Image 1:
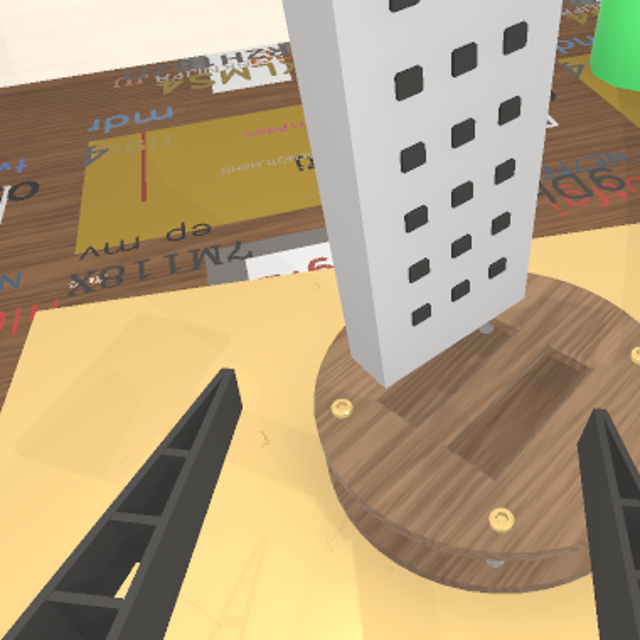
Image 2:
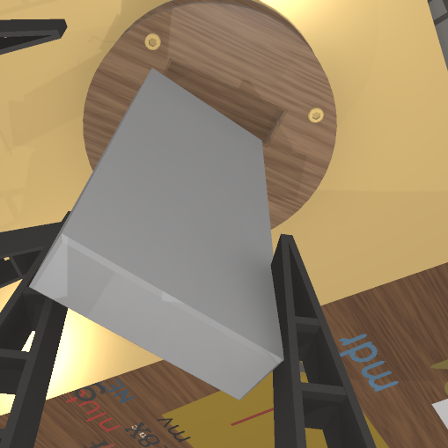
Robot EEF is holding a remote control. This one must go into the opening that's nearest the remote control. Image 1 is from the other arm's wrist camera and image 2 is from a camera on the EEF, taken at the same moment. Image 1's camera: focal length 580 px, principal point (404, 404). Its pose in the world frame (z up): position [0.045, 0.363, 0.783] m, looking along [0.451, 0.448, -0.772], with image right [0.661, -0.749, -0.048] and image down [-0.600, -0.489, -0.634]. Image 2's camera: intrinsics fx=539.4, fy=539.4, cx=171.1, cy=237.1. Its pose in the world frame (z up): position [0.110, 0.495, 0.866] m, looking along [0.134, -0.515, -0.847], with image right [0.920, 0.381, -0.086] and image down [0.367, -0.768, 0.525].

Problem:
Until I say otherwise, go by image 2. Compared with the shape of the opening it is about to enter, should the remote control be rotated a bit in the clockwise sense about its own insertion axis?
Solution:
No

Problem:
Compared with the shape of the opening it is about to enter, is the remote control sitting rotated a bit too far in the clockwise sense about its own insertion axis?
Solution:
Yes

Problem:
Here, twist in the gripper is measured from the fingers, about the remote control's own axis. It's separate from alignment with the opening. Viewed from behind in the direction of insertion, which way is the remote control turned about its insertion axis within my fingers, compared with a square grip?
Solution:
Clockwise

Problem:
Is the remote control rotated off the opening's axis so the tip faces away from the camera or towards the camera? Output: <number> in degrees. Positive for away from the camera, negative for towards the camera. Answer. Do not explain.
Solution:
0

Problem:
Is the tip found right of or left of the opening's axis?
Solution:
Left

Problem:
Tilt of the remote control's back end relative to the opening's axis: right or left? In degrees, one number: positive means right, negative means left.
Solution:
-1

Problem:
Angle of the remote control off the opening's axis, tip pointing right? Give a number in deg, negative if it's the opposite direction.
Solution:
+1
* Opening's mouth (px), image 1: (450, 361)
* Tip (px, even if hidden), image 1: (440, 329)
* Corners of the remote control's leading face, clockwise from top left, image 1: (356, 359), (487, 278), (519, 300), (386, 387)
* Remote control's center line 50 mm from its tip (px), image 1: (436, 136)
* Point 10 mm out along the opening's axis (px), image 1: (450, 336)
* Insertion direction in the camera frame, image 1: [0.05, 0.63, 0.77]
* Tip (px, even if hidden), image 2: (197, 119)
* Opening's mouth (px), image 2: (220, 104)
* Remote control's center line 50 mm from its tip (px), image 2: (186, 179)
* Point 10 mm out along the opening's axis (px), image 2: (220, 113)
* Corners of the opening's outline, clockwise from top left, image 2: (171, 61), (284, 112), (266, 145), (156, 97)
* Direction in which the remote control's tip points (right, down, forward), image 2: [0.11, -0.52, 0.85]
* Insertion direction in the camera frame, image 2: [0.09, -0.53, 0.85]
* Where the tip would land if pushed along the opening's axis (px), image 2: (200, 102)
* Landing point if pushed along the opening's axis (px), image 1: (440, 380)

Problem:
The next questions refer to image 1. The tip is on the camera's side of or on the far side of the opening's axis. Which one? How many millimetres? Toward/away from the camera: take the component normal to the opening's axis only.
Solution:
Camera's side, 7.4 mm

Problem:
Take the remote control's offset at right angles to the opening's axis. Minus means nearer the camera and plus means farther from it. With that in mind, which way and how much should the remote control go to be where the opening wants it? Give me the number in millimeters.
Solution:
+7.4 mm
